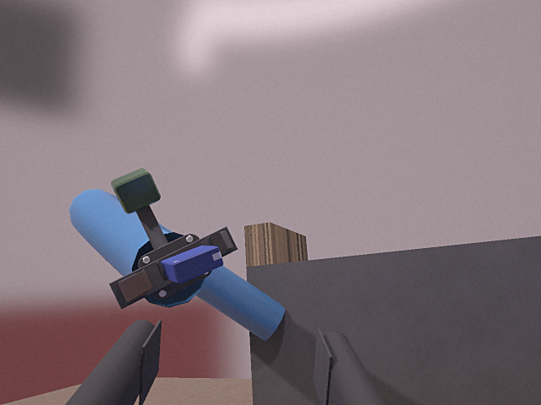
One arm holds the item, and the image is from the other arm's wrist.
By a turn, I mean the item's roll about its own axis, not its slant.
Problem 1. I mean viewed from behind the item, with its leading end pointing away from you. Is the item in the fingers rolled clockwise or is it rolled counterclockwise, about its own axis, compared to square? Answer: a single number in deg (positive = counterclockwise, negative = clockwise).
+7
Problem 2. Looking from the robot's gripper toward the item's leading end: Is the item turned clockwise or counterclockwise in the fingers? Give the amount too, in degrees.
7° counterclockwise
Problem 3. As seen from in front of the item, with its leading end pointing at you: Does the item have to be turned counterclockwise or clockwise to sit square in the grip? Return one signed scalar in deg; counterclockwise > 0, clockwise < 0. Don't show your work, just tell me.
+7
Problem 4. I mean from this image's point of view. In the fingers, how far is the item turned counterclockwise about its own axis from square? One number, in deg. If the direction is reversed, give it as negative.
-7
